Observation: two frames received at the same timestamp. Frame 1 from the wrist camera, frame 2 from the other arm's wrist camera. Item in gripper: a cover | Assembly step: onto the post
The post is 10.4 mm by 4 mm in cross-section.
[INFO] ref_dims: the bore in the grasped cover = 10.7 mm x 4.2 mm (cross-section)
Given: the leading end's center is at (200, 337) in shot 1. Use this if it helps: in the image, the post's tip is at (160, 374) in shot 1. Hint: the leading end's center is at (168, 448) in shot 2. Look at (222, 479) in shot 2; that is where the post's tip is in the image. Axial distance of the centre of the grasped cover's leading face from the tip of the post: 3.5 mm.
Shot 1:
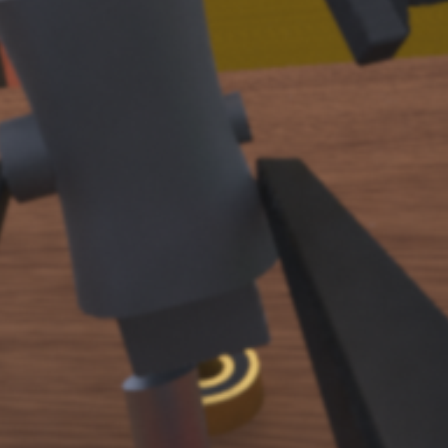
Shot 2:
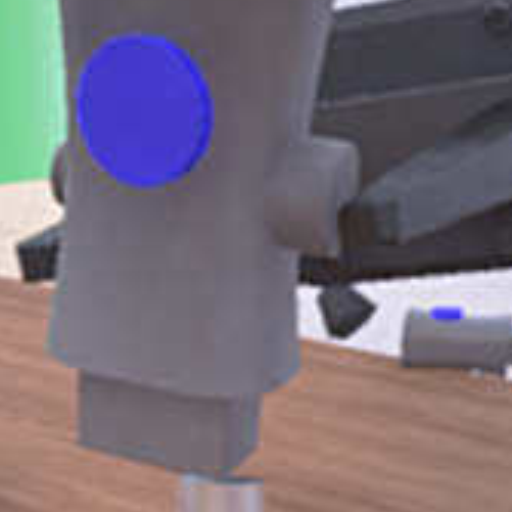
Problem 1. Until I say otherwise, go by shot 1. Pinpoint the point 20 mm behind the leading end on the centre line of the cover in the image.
(159, 201)
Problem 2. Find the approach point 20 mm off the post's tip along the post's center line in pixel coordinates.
(137, 243)
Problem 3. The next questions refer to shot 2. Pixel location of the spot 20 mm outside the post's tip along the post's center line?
(222, 304)
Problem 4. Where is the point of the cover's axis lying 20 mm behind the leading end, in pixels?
(179, 275)
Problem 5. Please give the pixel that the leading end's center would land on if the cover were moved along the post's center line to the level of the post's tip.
(169, 477)
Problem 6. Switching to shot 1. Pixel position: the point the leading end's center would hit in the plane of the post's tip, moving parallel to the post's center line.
(204, 359)
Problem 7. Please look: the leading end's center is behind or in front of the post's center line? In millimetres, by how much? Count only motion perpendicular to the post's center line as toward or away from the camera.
1.5 mm behind
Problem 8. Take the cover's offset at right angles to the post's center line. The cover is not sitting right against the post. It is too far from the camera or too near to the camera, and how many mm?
Too far from the camera, by 1.5 mm.
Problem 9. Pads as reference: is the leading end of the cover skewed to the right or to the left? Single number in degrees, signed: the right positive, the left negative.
16
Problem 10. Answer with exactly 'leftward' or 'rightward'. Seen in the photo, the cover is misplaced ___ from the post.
rightward
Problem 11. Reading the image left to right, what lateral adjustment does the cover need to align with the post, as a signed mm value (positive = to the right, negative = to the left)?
-6.1 mm
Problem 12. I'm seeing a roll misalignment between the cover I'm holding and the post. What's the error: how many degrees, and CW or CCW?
15° CW
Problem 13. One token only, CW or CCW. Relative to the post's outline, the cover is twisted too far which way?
CW
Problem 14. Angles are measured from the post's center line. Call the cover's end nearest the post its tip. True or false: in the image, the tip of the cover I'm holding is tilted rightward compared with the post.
True
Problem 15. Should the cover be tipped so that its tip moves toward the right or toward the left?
Its tip should move toward the left.
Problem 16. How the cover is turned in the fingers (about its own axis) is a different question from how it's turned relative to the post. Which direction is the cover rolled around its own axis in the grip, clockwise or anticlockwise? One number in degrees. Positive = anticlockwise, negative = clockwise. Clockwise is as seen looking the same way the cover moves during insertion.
-1
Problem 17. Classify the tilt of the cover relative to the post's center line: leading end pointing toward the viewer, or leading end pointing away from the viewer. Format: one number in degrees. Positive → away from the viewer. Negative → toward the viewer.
-6
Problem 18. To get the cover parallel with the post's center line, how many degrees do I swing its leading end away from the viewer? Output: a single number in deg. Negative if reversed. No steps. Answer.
6
